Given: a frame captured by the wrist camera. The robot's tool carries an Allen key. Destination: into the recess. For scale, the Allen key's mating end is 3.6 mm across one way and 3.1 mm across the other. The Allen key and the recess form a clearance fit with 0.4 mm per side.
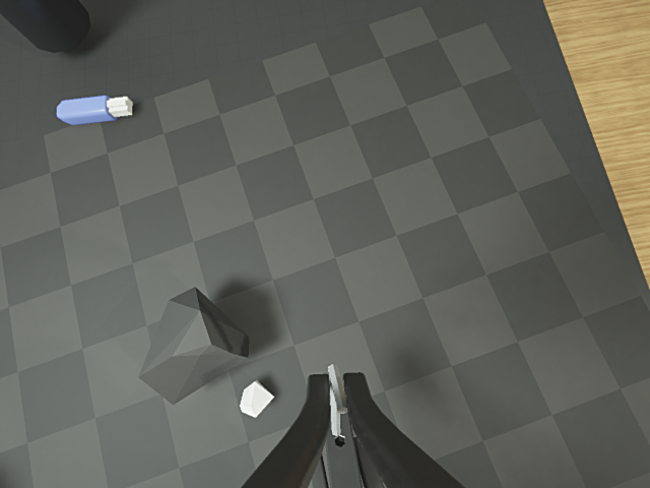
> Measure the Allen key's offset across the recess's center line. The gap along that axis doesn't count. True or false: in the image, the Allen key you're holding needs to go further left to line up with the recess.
False
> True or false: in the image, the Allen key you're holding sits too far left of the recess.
True
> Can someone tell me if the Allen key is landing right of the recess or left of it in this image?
It's landing left of it.
